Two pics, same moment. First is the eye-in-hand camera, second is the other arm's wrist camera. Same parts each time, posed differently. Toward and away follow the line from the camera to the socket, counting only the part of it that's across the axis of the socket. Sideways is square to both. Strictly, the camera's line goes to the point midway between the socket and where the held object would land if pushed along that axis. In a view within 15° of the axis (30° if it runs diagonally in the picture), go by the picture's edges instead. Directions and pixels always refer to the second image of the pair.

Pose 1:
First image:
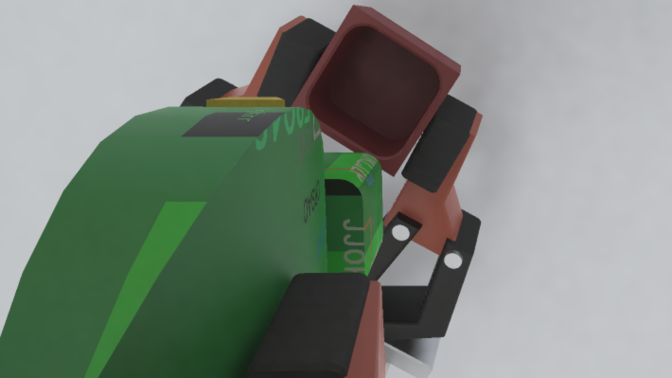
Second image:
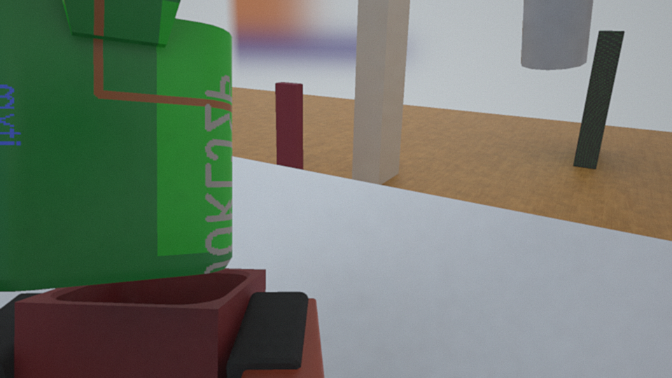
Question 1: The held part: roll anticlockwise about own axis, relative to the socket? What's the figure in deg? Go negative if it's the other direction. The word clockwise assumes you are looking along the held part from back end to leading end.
33
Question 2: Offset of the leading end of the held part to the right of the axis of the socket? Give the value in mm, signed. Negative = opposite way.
-6.1
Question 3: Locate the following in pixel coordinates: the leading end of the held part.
(113, 264)

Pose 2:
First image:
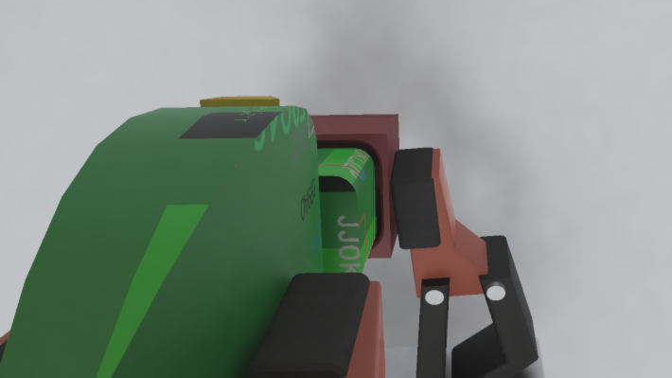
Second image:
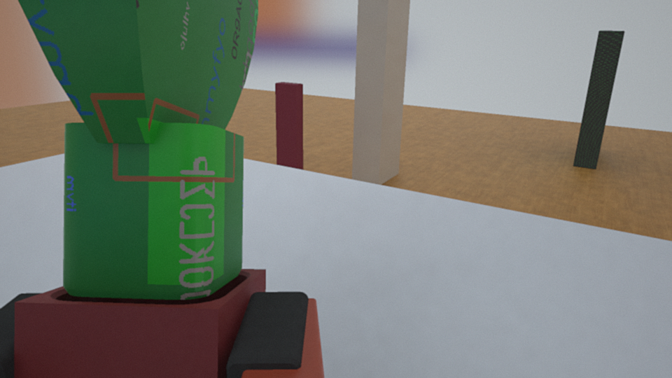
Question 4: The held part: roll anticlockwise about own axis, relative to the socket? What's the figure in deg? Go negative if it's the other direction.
0
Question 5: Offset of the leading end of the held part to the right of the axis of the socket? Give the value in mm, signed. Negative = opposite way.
0.0
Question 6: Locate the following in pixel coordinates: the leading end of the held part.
(161, 282)
